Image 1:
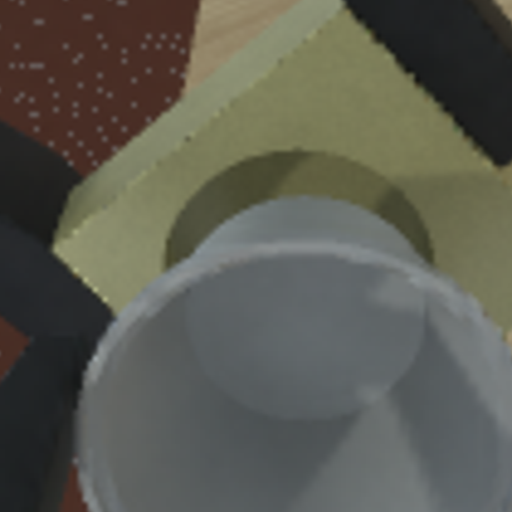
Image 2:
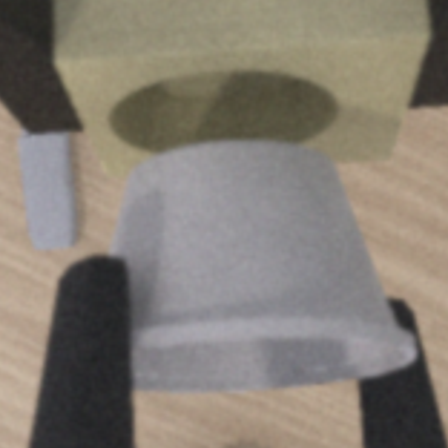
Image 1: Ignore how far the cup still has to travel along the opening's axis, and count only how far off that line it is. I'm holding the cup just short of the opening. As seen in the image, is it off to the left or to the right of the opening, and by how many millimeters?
To the right, 1 mm
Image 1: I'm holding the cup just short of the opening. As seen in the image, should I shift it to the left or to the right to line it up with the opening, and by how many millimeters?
To the left, 1 mm
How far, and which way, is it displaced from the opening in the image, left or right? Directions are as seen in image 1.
1 mm right
